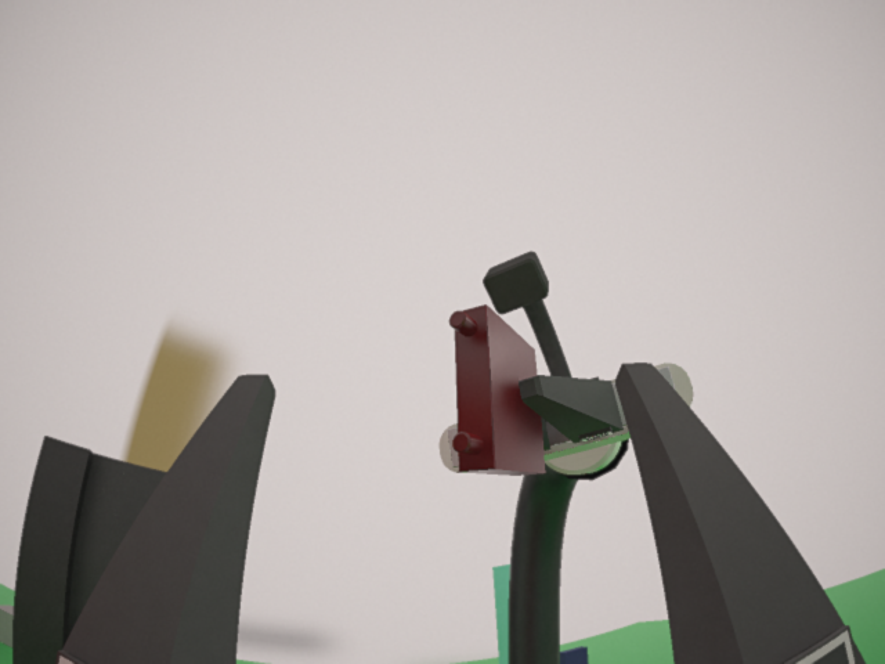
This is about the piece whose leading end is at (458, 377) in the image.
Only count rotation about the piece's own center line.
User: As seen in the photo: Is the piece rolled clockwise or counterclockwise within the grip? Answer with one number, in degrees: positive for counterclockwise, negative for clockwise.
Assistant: -7

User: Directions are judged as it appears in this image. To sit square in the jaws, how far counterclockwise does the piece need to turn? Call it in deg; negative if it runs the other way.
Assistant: 7
